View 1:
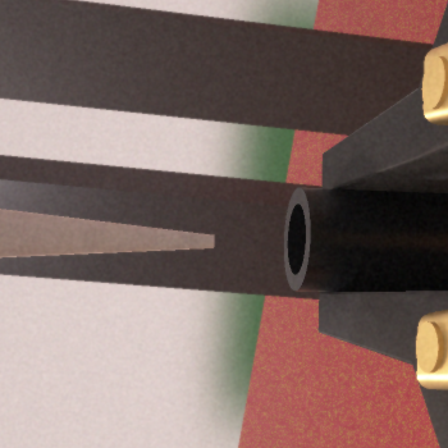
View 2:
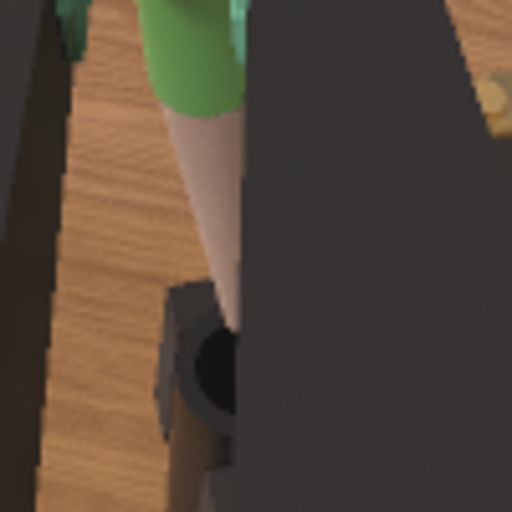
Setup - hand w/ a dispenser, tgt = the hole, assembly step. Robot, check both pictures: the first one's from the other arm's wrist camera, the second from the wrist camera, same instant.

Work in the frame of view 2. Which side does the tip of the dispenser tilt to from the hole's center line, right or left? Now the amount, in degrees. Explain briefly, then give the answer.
Tip at (234, 322)
30 mm back along its center line: (213, 142)
If it were straight, that would be at (254, 139)
The difference has a component of 40.2 px left
At about 11.96 px/mm, that's 40.2 / 11.96 = 3.4 mm
Its back end leans asin(3.4 / 30) = 7° that way, so its tip points right
=> right, 7°
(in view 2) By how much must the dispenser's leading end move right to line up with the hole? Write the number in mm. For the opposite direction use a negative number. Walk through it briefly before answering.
Tip at (234, 322), hole at (240, 368)
Gap along the axis ≈ 10.4 mm
Pushed straight in, it lands at (229, 376)
Its miss has a component of 10.6 px left
Scale that way ≈ 10.16 px/mm
Offset = 10.6 / 10.16 = 1.0 mm
=> 1.0
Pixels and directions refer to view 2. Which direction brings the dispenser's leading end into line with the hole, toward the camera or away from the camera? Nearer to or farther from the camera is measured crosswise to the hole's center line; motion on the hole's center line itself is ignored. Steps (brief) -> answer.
View 2: tip at (234, 322), hole at (240, 368)
View 1: tip at (214, 241), hole at (296, 239)
Let g be the gap along the axis, d the offset away from view 2's camera, and s the offset to the right in view 2
s ≈ -1.0 mm
In view 2 it looks 3.8 mm out along the axis: 0.45 g + 0.9 d + 0.01 s = 3.8
In view 1 it looks 10.4 mm out along the axis: 0.97 g - 0.07 d - 0.24 s = 10.4
Solving: g = 10.4 mm, d = -1.0 mm
=> away
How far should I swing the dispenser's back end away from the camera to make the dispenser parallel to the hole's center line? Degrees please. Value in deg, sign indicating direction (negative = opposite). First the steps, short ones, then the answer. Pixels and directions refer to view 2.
Tip at (234, 322)
30 mm back along its center line: (213, 142)
If it were straight, that would be at (254, 139)
The difference has a component of 7.6 px toward the camera
At about 10.6 px/mm, that's 7.6 / 10.6 = 0.7 mm
Its back end leans asin(0.7 / 30) = 1° that way, so its tip points away from the camera
=> 1
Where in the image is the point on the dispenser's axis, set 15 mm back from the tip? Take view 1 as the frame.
(96, 237)
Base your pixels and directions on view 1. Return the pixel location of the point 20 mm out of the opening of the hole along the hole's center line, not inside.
(140, 234)
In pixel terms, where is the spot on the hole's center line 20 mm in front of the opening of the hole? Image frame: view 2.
(253, 260)
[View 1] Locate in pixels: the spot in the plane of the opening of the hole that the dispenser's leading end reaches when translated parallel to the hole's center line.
(293, 244)
